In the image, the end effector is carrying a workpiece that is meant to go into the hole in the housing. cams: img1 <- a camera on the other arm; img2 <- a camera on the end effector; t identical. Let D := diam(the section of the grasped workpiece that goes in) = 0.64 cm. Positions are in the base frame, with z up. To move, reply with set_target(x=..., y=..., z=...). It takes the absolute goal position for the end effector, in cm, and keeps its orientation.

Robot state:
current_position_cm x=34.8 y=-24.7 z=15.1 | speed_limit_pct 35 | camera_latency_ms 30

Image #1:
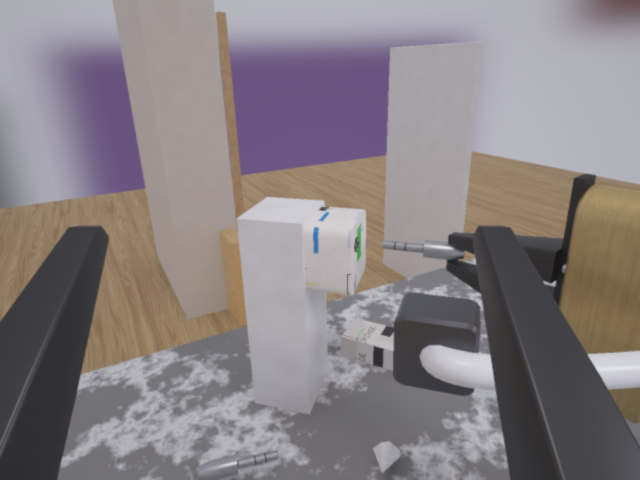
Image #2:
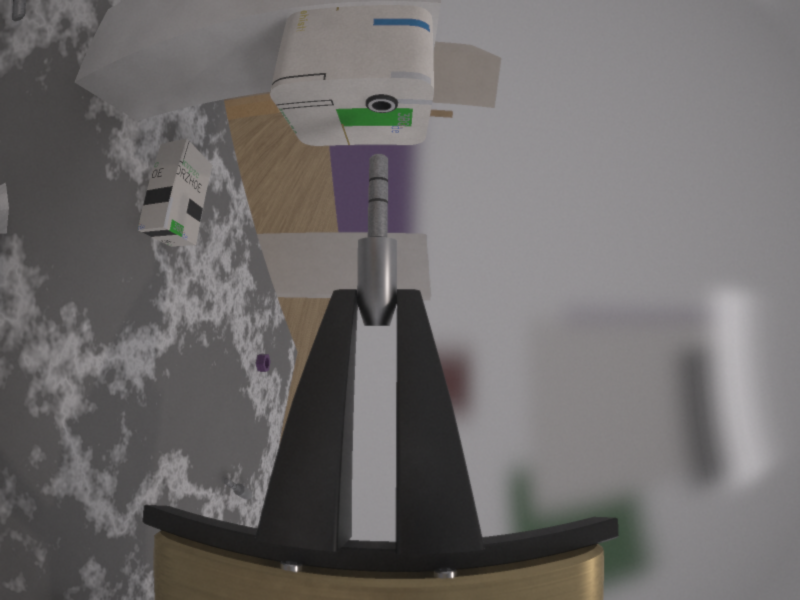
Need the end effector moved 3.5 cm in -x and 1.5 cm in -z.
set_target(x=31.3, y=-24.7, z=13.6)
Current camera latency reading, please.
30 ms
